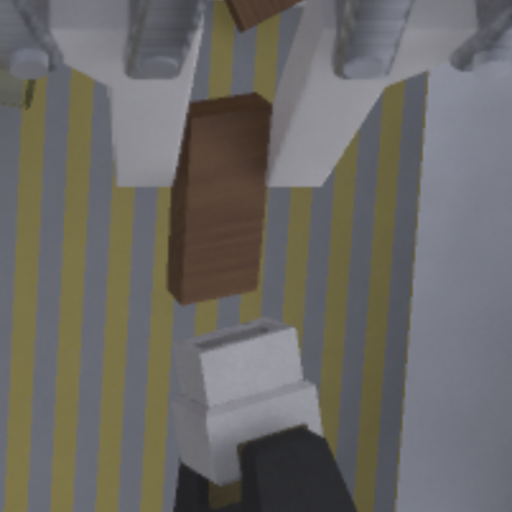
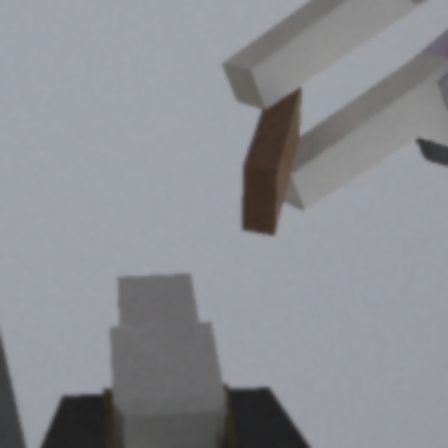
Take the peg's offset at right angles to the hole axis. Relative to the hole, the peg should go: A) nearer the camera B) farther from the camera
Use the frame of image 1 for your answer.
B
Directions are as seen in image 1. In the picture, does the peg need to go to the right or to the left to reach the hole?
It needs to go to the right.
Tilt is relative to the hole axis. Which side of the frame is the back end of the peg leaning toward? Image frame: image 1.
Right
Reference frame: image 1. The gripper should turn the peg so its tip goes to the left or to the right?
So the tip goes to the right.
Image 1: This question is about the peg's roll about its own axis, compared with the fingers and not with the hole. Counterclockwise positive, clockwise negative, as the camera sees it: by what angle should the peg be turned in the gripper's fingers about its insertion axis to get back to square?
-21°
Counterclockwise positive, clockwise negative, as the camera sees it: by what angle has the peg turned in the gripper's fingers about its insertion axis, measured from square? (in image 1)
21°
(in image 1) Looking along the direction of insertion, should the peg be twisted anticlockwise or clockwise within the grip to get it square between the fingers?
clockwise
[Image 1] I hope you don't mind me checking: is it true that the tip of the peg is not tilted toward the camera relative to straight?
Yes
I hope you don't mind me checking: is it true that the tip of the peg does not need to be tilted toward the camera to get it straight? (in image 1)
No
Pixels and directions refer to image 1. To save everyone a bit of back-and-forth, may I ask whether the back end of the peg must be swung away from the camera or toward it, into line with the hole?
Away
